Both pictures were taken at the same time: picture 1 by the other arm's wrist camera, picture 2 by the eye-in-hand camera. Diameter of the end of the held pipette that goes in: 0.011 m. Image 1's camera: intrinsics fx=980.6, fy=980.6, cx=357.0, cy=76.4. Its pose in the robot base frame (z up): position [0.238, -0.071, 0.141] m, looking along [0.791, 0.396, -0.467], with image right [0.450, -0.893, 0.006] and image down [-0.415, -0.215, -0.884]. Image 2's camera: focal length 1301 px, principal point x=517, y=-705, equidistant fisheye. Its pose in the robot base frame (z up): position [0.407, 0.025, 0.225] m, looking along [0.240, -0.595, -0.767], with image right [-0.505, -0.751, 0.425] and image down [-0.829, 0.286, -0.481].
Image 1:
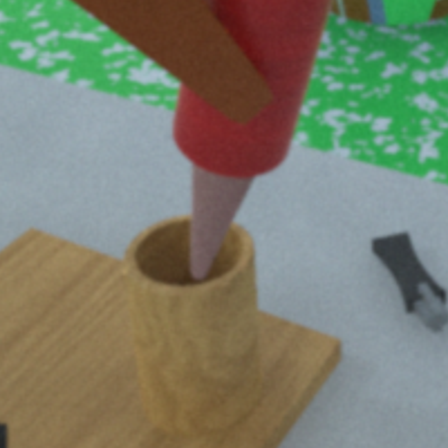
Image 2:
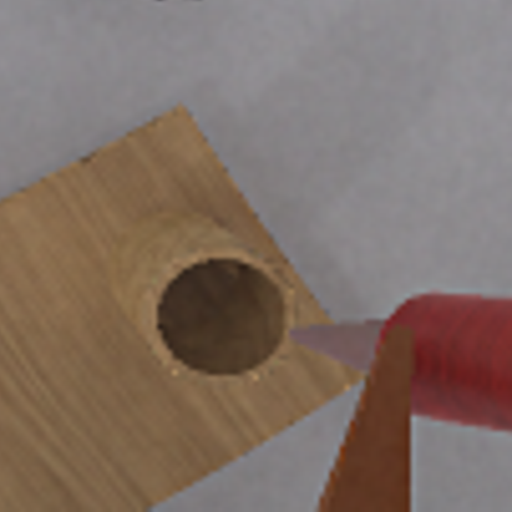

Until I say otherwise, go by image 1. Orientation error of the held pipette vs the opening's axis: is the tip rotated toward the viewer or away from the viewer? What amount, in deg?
13 deg away
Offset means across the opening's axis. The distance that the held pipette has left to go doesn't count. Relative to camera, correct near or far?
Far
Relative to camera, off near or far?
Near
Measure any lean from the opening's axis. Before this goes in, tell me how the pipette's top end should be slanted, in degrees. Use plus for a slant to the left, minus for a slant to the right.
+12°
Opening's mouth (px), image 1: x=189, y=250
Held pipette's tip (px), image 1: x=198, y=273
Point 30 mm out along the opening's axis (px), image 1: x=175, y=96
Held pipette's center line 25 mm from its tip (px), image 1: x=225, y=163
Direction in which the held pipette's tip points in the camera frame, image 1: [-0.25, 0.76, 0.60]
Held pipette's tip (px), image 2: x=296, y=334
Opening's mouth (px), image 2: x=222, y=317
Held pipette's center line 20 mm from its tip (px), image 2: x=380, y=348
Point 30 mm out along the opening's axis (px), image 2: x=281, y=372
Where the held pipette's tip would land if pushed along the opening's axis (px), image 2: x=290, y=329
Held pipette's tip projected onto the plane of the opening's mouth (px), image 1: x=200, y=287
